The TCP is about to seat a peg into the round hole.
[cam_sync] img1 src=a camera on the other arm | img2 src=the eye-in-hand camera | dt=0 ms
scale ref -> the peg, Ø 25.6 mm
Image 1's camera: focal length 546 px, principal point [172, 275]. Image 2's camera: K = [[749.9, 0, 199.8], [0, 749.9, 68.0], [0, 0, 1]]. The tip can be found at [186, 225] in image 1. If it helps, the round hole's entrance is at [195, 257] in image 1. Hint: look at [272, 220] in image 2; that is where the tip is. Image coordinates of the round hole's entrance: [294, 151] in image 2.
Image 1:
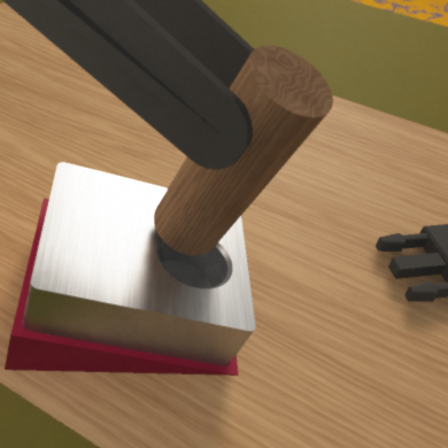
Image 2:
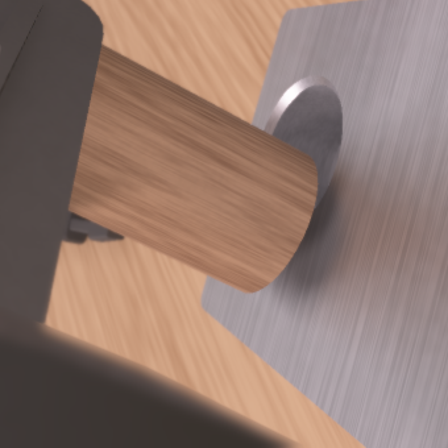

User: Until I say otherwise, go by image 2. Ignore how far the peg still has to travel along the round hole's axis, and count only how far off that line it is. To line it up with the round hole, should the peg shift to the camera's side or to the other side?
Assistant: the other side

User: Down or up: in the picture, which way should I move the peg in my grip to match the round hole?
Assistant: up

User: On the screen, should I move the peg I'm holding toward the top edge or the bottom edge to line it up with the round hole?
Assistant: top

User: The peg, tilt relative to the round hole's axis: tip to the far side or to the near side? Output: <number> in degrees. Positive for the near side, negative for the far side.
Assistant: 5

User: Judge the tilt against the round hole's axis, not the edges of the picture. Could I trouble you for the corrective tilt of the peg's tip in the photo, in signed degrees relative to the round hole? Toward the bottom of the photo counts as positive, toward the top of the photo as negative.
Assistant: -10°

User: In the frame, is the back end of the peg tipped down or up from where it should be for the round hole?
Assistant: up

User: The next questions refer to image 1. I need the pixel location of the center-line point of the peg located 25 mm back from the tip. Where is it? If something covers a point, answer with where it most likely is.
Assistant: [217, 183]

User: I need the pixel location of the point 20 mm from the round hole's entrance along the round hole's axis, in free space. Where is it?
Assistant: [215, 216]

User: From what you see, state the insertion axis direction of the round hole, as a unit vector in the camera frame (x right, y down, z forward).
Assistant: [-0.31, 0.64, 0.70]

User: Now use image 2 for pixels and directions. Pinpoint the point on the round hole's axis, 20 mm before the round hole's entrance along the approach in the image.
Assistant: [194, 120]

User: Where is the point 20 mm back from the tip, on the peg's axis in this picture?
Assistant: [171, 170]

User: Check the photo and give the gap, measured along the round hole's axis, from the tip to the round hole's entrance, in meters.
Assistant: 0.0026

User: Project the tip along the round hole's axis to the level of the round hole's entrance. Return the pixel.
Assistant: [285, 224]

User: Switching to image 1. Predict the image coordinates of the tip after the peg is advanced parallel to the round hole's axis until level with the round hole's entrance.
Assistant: [184, 230]

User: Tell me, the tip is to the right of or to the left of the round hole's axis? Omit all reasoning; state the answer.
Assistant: left

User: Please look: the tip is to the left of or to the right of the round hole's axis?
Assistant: left

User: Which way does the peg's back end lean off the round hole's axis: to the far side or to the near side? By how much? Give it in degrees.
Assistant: 8° to the near side

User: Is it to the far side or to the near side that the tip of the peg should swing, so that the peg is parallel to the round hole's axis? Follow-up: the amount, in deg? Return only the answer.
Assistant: 8° to the near side
